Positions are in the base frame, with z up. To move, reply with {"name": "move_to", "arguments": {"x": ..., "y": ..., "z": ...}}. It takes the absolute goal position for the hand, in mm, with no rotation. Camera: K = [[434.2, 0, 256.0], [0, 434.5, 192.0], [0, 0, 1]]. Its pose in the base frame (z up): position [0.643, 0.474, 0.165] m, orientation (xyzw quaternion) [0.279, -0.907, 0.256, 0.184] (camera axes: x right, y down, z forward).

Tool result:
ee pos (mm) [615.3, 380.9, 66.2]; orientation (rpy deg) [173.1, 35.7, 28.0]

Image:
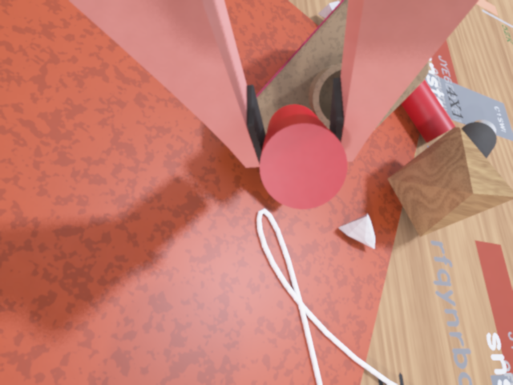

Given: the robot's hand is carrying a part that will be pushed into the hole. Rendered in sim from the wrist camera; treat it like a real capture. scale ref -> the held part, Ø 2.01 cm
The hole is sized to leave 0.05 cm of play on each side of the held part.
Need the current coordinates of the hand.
[615.3, 380.9, 66.2]

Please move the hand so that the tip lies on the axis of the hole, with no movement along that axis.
{"name": "move_to", "arguments": {"x": 607.8, "y": 366.8, "z": 83.1}}
